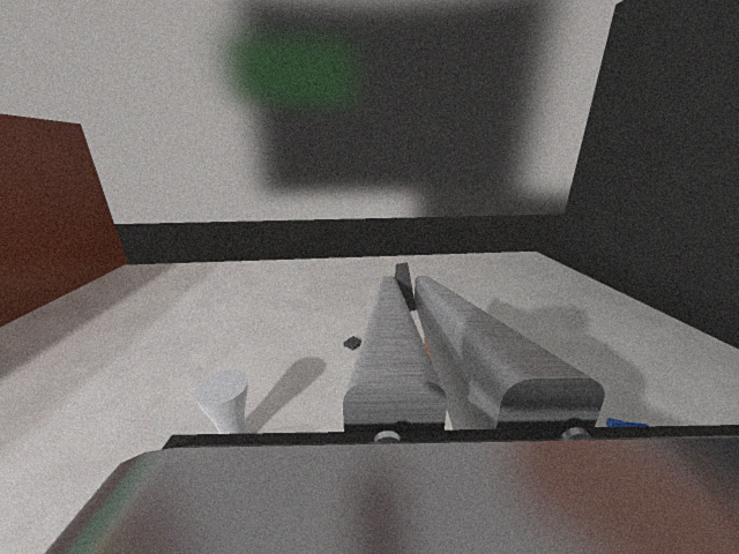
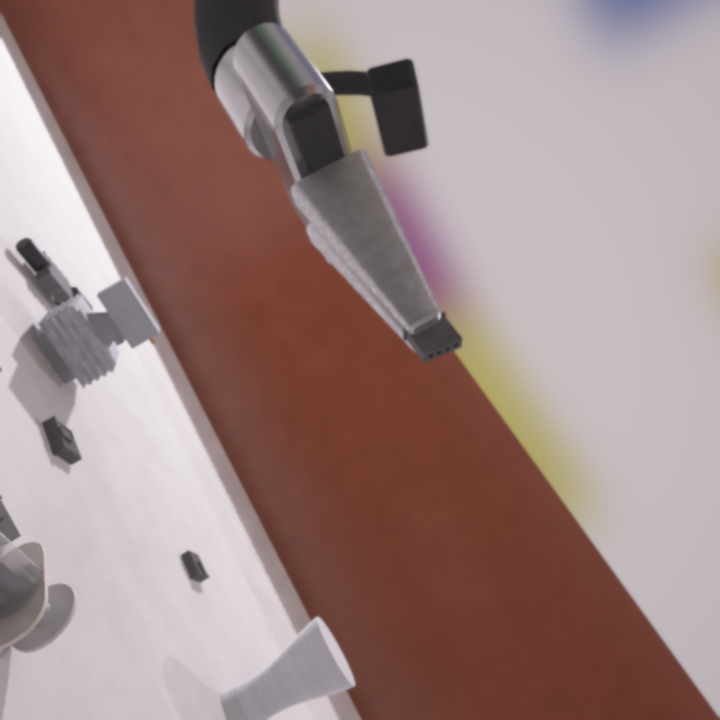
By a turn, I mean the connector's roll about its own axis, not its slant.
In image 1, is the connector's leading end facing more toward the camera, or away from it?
away

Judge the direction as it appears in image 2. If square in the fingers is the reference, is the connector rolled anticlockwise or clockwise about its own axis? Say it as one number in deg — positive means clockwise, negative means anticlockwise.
13

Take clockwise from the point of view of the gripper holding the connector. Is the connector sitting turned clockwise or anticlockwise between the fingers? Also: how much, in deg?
13° anticlockwise

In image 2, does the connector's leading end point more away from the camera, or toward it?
toward

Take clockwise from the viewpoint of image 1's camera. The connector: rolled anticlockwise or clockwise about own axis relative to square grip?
anticlockwise
